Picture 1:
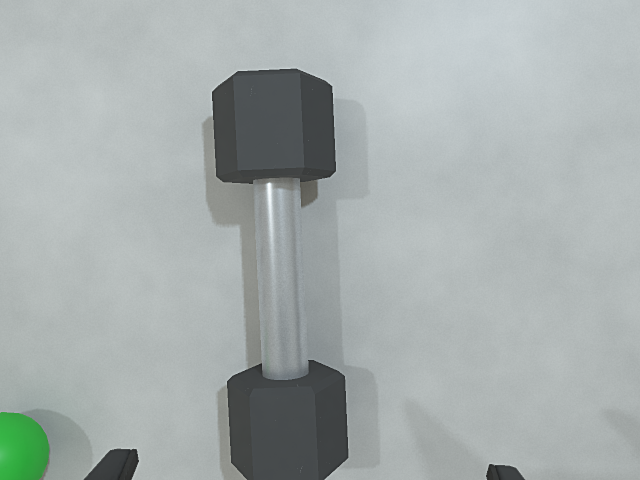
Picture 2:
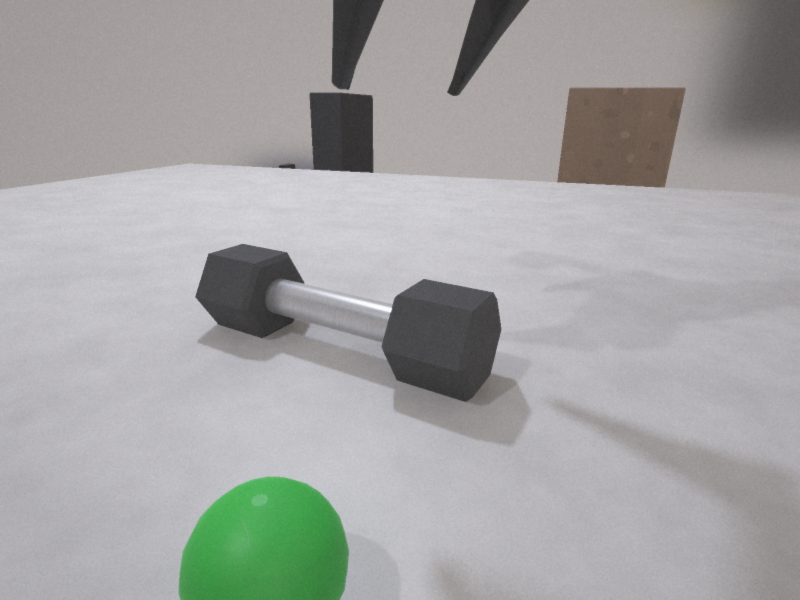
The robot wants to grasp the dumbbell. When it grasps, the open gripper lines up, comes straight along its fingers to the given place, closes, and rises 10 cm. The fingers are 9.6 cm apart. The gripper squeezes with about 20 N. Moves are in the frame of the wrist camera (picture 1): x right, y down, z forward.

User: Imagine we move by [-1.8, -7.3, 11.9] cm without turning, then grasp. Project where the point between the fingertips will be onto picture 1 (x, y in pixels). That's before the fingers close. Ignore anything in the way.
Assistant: [280, 215]

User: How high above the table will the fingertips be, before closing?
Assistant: 3.3 cm

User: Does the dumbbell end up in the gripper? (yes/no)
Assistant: no
